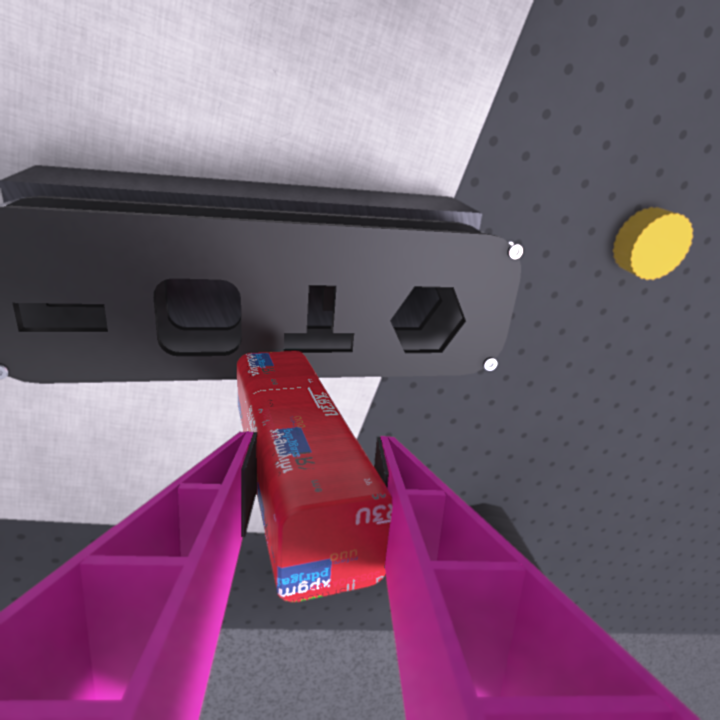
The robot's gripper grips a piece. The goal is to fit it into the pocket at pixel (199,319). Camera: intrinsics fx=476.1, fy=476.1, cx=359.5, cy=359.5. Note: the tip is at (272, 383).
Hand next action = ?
Swing the piece's rear end 5.6° left and 3.3° away from the camera, pivoting on its tip. Shift the piece 25 mm left and 16 mm towards the camera. Then slide it straight in.

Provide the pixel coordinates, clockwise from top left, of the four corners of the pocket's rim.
(151, 277), (240, 280), (241, 355), (158, 356)

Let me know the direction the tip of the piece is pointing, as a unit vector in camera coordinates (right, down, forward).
[-0.32, -0.37, 0.87]

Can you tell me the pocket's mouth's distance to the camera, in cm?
17.6 cm

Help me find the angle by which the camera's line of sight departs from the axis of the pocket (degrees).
20.6

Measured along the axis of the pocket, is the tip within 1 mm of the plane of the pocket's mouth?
No

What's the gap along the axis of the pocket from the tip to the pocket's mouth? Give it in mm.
17 mm

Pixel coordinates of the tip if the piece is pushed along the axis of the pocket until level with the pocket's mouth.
(269, 363)
